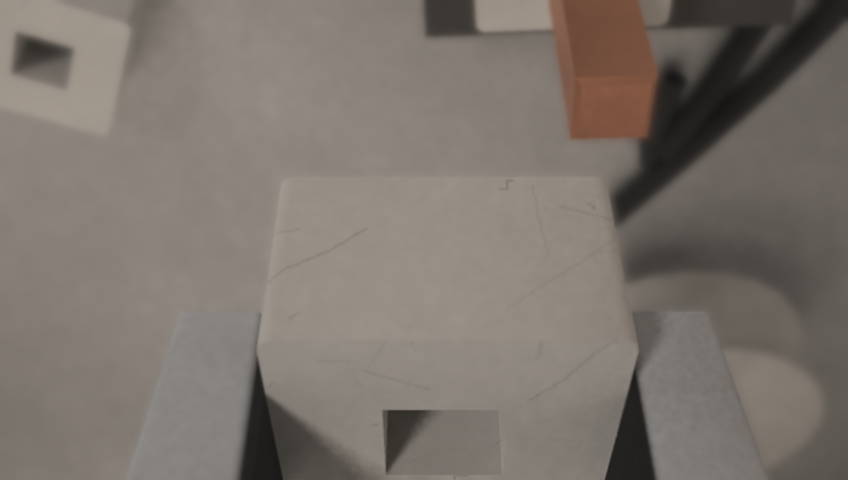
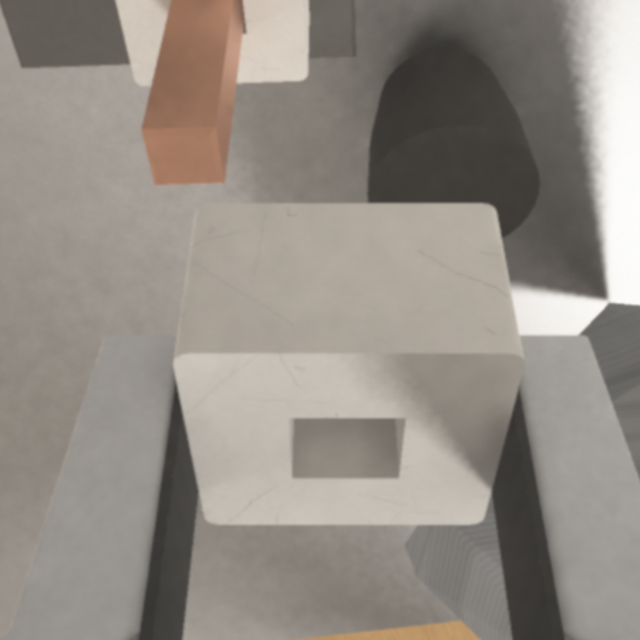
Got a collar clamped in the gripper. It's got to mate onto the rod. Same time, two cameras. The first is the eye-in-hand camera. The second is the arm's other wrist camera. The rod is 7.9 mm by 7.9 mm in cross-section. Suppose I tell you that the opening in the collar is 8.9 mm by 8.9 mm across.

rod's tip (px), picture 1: (613, 112)
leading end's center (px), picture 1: (442, 281)
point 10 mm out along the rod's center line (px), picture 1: (628, 182)
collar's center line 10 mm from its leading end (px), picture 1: (443, 379)
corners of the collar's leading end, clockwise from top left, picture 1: (279, 173), (609, 173), (573, 368), (307, 368)
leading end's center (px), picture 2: (343, 301)
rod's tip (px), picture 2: (183, 160)
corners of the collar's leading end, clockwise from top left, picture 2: (193, 201), (497, 201), (464, 382), (220, 382)
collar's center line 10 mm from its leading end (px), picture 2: (345, 391)
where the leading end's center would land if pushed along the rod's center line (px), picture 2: (341, 153)
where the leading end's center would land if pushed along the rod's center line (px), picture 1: (439, 119)
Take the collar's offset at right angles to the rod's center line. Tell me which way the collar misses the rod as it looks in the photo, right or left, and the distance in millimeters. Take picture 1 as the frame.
Left, 17 millimeters
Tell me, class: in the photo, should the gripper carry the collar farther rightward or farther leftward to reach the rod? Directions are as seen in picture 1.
It should carry it farther rightward.
